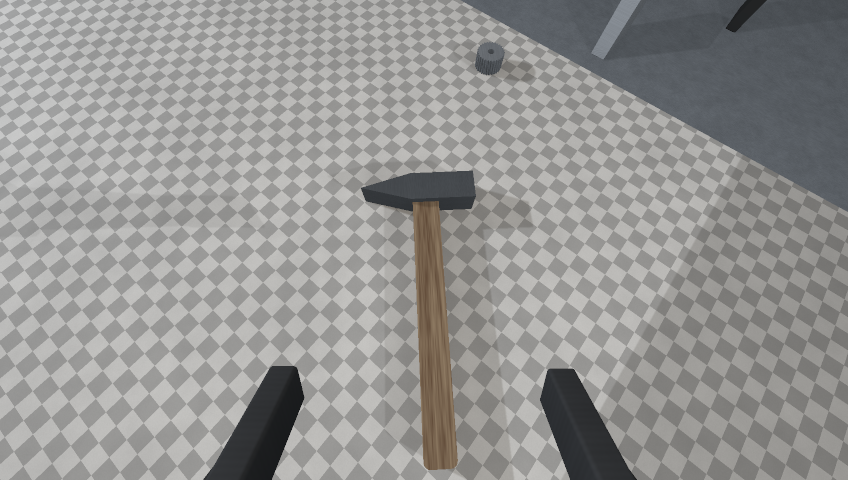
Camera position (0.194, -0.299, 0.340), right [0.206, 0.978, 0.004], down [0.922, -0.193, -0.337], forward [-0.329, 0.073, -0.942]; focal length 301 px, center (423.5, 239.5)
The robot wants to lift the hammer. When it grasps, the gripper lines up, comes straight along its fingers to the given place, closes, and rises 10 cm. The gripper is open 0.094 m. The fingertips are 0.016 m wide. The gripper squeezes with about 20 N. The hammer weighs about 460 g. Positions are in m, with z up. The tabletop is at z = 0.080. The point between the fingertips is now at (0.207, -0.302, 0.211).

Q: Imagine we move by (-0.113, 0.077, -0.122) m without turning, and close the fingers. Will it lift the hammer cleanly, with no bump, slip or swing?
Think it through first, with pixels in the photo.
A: Open fingertips: (428, 215) and (531, 216)
Their height above the table: 0.009 m
Way in: a finger hits the hammer at (426, 234).
Answer: No

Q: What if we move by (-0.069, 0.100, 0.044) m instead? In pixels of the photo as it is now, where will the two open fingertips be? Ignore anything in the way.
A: (527, 119) and (794, 121)

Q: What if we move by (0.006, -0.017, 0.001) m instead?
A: (257, 411) and (507, 413)
